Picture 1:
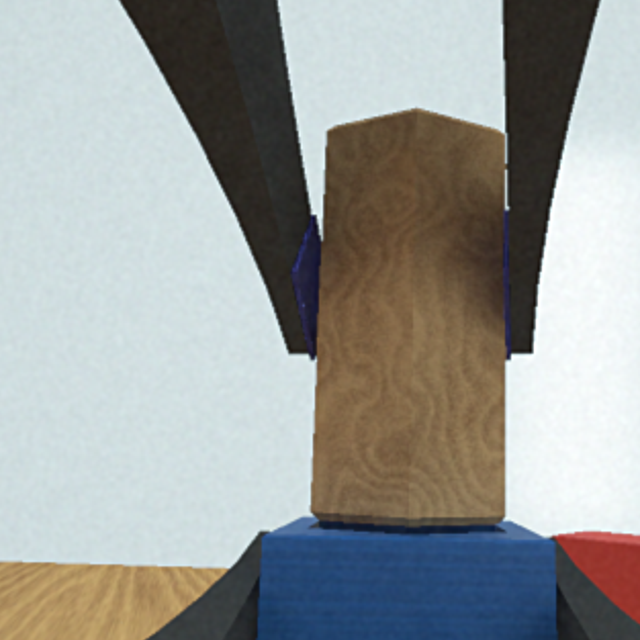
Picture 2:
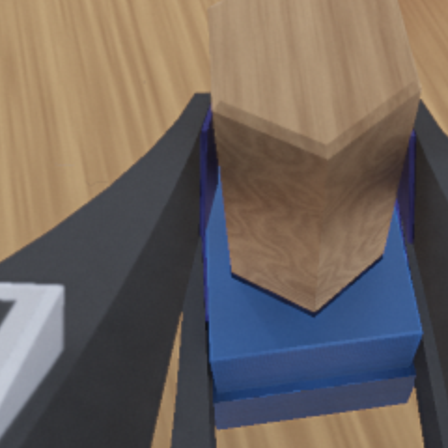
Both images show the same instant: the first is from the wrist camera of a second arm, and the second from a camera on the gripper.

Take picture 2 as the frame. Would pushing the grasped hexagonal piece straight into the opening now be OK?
Yes. It's lined up and straight, so push it straight in.
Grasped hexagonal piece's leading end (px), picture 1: (407, 518)
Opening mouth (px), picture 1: (407, 526)
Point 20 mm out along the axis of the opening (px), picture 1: (409, 398)
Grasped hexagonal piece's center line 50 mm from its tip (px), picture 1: (413, 213)
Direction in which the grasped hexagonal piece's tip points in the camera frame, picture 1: [-0.02, 0.98, -0.20]
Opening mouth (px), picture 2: (302, 221)
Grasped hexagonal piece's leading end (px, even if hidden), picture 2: (302, 219)
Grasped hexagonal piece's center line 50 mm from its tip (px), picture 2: (308, 86)
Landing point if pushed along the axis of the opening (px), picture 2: (302, 221)
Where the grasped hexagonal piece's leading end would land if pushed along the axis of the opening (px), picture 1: (407, 526)
